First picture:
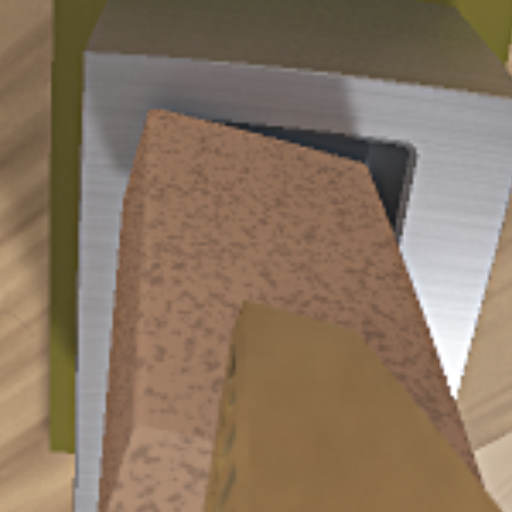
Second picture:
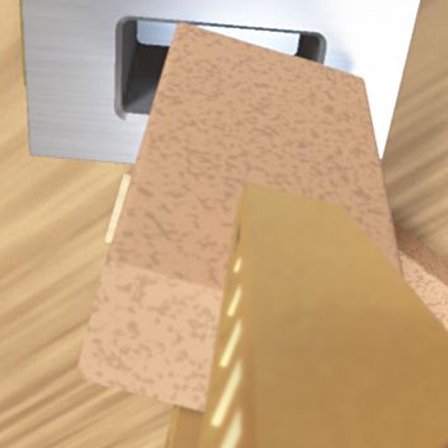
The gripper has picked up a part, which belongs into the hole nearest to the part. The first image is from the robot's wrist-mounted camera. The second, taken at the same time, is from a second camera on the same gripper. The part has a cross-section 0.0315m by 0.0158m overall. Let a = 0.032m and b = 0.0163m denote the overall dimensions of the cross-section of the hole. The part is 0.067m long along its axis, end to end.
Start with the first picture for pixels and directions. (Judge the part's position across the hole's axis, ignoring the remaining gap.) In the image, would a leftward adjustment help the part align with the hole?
No
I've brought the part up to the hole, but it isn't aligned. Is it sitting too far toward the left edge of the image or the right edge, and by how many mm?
The left edge, 6.5 mm
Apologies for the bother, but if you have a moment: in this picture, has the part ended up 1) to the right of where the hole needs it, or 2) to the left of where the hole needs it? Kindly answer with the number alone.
2
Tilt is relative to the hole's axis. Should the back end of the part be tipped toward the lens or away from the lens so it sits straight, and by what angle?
Toward the lens, 2.0°
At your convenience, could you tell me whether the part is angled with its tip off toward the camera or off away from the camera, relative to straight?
Toward
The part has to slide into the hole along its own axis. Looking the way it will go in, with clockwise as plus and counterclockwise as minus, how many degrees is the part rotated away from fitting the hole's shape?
+11.2°
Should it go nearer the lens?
No
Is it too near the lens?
Yes
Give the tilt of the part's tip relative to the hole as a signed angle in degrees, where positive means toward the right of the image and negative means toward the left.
-2.5°
